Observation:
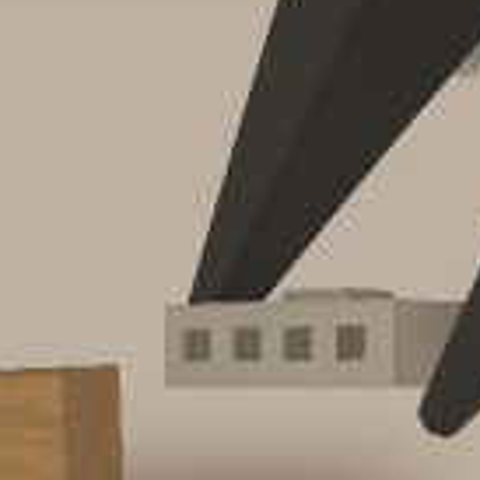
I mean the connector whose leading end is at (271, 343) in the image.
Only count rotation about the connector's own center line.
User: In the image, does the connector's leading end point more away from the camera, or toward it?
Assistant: Toward
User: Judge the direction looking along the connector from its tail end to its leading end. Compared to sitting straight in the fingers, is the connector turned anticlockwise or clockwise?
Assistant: Clockwise
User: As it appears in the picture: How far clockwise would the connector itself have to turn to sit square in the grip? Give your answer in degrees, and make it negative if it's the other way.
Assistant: 14
